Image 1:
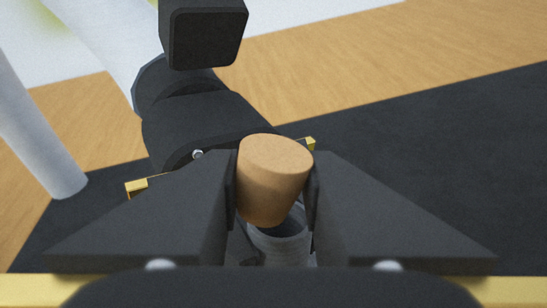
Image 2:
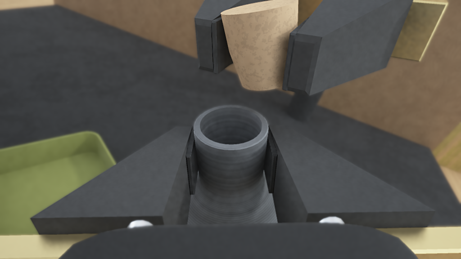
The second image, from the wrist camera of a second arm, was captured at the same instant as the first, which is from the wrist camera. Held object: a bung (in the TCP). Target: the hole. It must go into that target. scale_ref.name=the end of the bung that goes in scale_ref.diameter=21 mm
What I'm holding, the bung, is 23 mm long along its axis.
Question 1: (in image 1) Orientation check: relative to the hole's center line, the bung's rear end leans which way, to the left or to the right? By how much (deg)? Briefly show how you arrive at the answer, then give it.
Leading end at [261, 209]
20 mm back along its center line: [274, 159]
If it were straight, that would be at [261, 157]
The difference has a component of 13.2 px to the right
At about 3.32 px/mm, that's 13.2 / 3.32 = 4.0 mm
Its rear end leans asin(4.0 / 20) = 12° that way, so its leading end points to the left
So: right, 12°
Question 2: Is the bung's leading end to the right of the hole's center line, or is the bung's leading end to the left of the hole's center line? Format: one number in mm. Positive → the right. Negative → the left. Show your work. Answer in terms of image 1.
Leading end at [261, 209], hole at [280, 217]
Gap along the axis ≈ 13.4 mm
Pushed straight in, it lands at [261, 238]
Its miss has a component of 18.3 px to the left
Scale that way ≈ 2.68 px/mm
Offset = 18.3 / 2.68 = 6.8 mm
So: -6.8
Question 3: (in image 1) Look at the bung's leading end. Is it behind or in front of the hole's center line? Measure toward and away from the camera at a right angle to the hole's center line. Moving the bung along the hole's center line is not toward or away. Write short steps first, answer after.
Image 1: leading end at [261, 209], hole at [280, 217]
Image 2: leading end at [265, 80], hole at [231, 124]
Let g be the gap along the axis, d the offset away from image 1's camera, and s the offset to the right in image 1
s ≈ -6.8 mm
In image 1 it looks 2.3 mm out along the axis: 0.75 g + 0.66 d + 0.03 s = 2.3
In image 2 it looks 14.7 mm out along the axis: 0.8 g - 0.51 d + 0.3 s = 14.7
Solving: g = 13.5 mm, d = -11.6 mm
So: in front
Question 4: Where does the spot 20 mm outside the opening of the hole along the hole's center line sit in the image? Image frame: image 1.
[282, 174]
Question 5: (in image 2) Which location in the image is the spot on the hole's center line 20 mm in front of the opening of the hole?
[231, 70]
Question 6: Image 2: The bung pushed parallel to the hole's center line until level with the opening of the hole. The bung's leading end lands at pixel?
[262, 113]
